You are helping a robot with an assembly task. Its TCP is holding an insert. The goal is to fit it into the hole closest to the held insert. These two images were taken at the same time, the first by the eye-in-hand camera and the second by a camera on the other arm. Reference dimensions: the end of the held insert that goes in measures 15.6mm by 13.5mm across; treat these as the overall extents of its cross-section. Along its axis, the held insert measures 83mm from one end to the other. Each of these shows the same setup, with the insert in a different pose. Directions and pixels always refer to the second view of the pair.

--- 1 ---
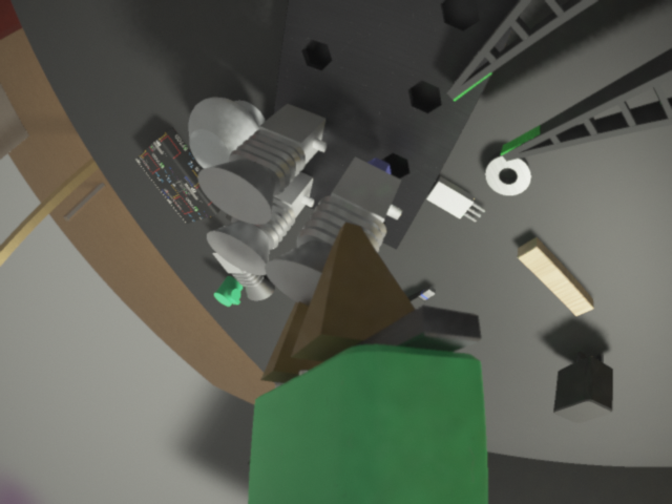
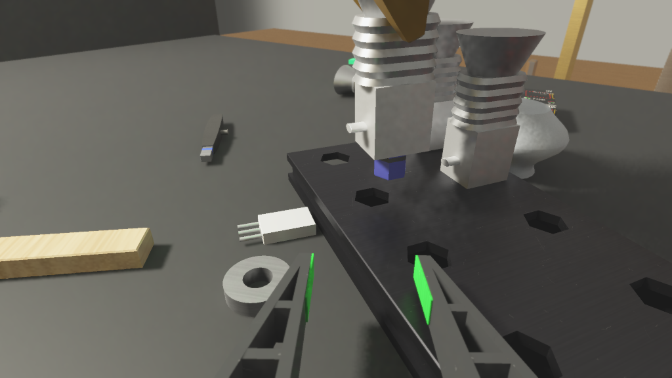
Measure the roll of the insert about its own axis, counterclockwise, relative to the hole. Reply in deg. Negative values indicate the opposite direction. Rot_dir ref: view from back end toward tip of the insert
-4
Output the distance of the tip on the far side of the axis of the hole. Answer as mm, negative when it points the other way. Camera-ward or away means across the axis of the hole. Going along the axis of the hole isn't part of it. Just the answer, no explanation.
1.7
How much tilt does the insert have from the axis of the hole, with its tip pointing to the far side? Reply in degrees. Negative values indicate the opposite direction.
1
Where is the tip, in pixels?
(389, 172)

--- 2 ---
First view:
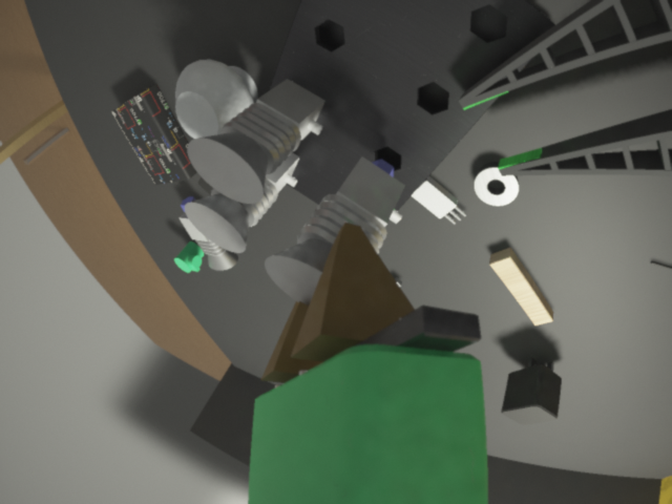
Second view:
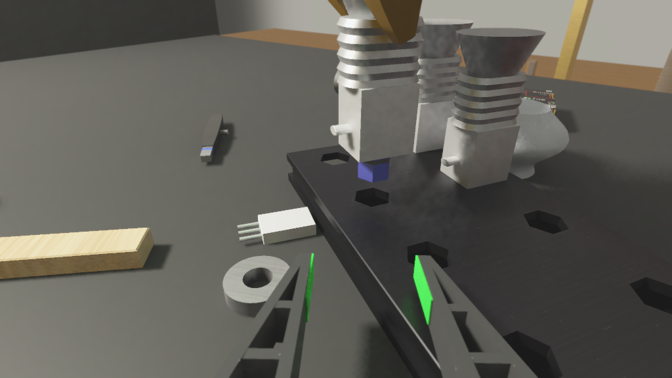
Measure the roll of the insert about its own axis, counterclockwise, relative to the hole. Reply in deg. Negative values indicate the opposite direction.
0
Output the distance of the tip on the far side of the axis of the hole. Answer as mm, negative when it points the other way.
0.0
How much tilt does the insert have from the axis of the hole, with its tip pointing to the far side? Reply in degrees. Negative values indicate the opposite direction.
0
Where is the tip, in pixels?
(373, 175)
